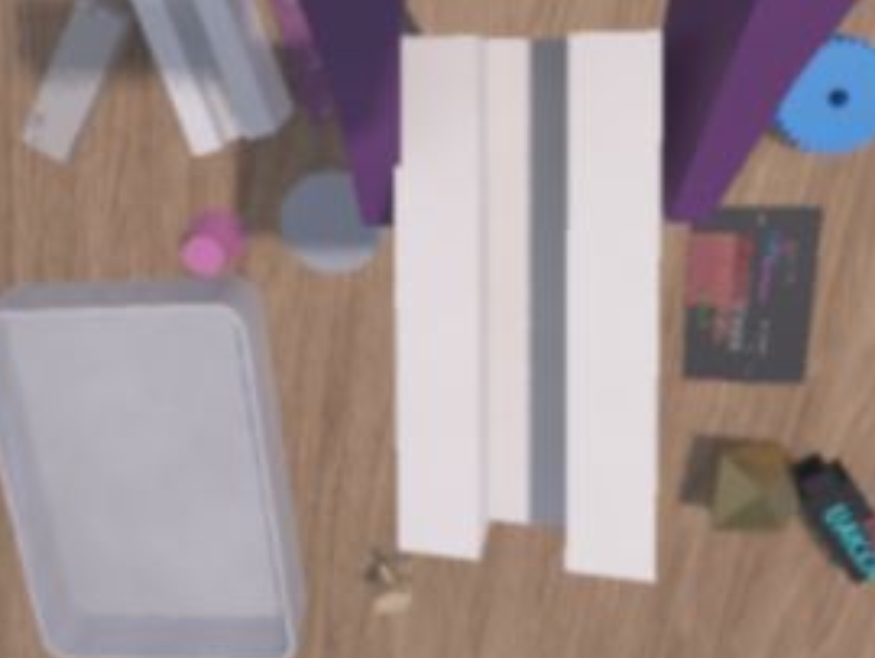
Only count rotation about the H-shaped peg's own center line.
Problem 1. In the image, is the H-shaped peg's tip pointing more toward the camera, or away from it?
Away
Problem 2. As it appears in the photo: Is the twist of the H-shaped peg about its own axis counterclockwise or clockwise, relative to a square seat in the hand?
Clockwise
